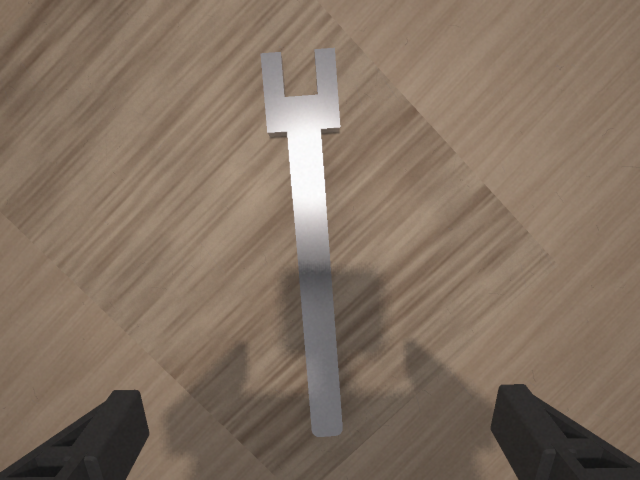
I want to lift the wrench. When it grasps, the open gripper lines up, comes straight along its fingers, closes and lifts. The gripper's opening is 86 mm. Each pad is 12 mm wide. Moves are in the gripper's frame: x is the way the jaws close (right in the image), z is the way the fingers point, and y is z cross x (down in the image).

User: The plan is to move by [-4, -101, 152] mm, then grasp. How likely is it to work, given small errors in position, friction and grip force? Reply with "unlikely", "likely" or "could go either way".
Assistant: unlikely
